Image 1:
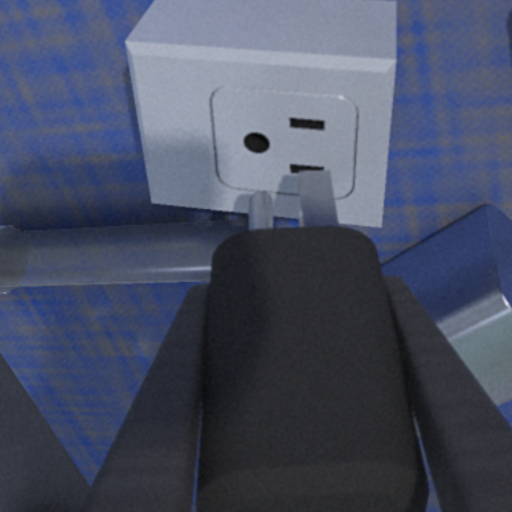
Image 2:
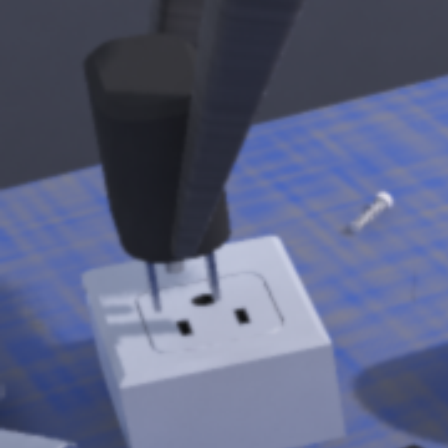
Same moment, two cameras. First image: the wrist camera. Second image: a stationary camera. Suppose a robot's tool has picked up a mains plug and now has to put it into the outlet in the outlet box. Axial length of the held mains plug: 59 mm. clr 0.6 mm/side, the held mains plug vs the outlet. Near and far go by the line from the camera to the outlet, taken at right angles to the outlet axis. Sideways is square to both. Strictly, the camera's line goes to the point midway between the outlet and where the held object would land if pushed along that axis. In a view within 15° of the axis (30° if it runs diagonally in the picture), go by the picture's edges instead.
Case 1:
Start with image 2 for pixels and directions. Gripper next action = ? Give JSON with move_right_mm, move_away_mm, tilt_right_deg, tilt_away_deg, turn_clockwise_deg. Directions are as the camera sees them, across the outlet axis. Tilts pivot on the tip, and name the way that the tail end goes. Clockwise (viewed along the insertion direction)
{"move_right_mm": 5.0, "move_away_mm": 3.1, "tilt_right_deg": -1, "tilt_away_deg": 11, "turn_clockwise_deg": 0}
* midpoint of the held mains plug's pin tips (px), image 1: (289, 196)
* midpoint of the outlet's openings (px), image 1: (283, 145)
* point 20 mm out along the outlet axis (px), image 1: (267, 213)
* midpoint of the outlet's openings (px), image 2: (209, 311)
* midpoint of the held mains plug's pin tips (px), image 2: (180, 284)
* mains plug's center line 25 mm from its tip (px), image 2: (166, 197)
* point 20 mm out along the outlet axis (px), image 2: (195, 235)
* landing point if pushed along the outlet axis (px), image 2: (187, 321)
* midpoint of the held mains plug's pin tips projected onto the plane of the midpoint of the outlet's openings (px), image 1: (295, 165)

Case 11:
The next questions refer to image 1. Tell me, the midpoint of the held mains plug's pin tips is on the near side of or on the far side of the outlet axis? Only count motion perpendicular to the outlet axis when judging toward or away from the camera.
far side
